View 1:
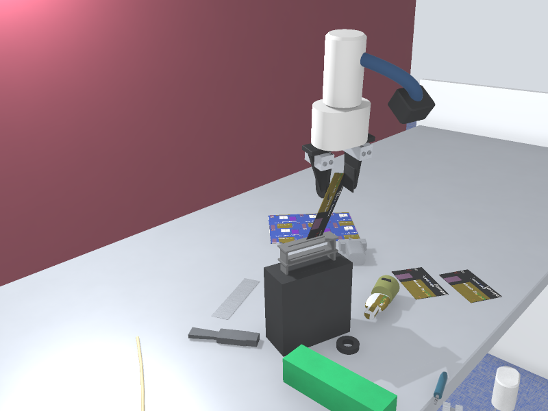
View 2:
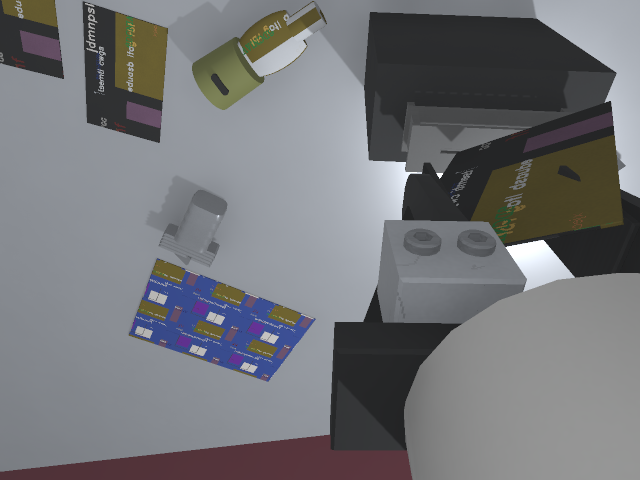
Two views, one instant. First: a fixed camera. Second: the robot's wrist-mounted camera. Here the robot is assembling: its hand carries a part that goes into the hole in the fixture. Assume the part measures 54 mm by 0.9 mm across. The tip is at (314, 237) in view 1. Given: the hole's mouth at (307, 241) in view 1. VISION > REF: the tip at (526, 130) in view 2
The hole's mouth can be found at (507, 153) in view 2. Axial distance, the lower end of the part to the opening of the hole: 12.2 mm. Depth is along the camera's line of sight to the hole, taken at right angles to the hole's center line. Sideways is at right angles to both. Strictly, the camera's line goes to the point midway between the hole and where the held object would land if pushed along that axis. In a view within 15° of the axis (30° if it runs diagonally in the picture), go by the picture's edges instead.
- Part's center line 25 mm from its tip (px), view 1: (322, 219)
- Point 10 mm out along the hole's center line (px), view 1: (307, 234)
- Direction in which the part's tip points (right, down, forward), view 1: [-0.37, 0.90, 0.22]
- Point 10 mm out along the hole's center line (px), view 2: (514, 165)
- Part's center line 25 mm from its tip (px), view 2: (518, 154)
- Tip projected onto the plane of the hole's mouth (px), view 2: (517, 116)
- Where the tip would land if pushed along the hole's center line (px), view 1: (314, 246)

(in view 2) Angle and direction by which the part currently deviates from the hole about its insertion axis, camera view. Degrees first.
33° counterclockwise

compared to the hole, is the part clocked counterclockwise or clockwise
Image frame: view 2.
counterclockwise

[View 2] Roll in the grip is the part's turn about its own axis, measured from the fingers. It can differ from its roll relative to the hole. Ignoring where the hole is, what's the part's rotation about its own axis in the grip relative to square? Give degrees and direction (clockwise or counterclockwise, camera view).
32° counterclockwise

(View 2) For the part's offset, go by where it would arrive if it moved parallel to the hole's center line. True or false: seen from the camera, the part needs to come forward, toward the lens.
False

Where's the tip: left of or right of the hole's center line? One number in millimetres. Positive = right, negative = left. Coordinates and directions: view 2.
10.2

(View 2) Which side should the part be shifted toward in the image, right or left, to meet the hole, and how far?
Left, 10.2 mm

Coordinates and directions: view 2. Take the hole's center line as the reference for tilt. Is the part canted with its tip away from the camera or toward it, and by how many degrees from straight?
Tip away from the camera, 19°

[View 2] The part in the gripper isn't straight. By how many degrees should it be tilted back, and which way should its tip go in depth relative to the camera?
19°, tip toward the camera

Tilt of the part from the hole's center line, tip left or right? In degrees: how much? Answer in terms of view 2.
15° right
